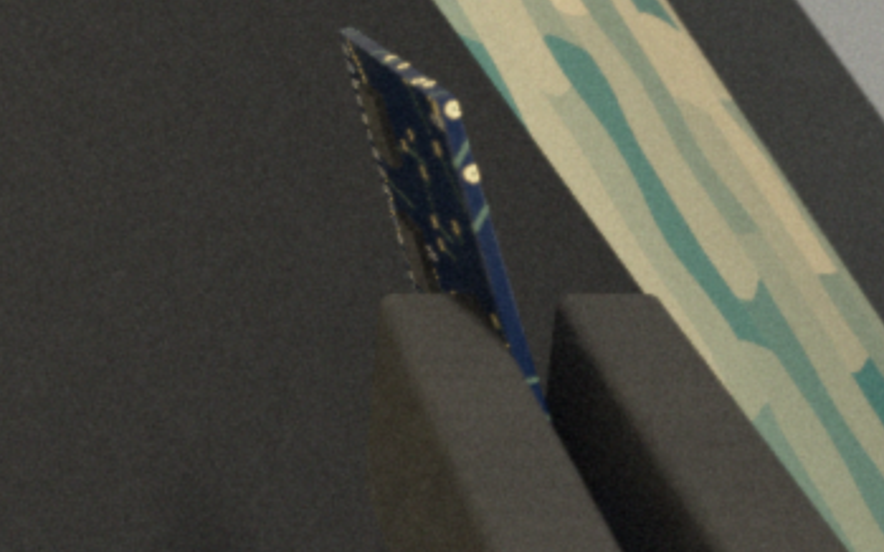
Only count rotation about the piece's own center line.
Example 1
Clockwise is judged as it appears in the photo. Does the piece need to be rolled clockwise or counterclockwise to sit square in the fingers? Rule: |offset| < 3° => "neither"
clockwise
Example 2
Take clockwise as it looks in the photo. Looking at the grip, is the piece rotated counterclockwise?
yes
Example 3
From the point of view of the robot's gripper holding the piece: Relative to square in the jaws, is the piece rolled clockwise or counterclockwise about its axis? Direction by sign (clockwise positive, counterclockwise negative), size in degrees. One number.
-16.2
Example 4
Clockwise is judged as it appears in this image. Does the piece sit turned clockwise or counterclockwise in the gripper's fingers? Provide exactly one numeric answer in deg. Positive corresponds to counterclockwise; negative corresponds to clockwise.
+16.2
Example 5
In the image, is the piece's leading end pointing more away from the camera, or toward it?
away
